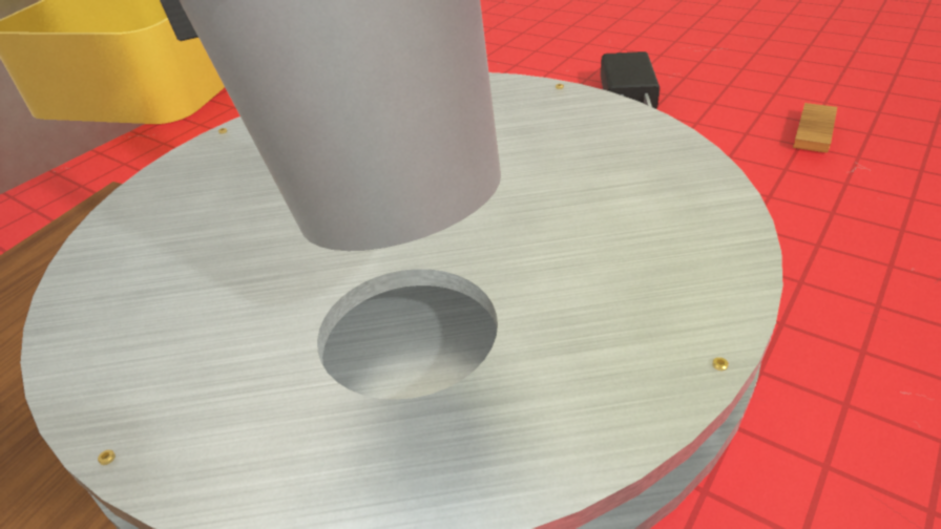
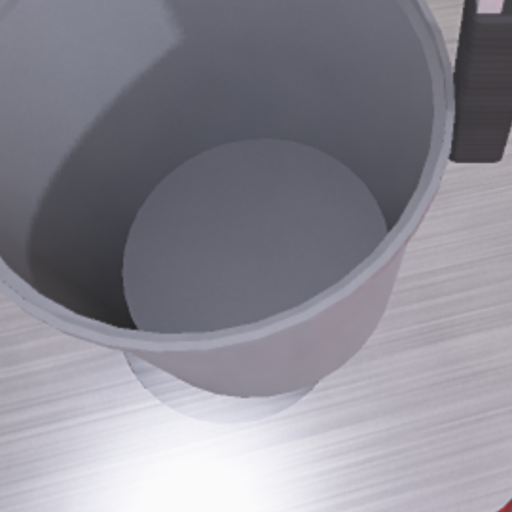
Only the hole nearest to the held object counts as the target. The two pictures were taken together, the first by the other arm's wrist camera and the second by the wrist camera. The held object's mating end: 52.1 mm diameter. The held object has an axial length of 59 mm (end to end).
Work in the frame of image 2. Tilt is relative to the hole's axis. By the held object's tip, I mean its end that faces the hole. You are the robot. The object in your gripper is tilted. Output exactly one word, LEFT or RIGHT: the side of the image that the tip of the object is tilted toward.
RIGHT

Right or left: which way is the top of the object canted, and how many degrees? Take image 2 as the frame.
Left, 9 degrees

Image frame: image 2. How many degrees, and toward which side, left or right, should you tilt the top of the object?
9 degrees, right

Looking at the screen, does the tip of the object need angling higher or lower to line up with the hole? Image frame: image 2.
Higher

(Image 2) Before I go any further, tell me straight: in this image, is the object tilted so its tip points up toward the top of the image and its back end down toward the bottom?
No

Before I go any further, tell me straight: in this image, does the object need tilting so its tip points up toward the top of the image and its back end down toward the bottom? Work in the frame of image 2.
Yes

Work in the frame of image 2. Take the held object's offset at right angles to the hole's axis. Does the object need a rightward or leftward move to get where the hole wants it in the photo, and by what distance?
Leftward, 4.5 mm

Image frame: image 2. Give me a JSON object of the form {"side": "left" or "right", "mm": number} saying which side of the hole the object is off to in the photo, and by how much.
{"side": "right", "mm": 4.5}

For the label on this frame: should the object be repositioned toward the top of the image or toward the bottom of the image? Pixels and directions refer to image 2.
Bottom

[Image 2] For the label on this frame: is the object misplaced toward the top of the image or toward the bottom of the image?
Top
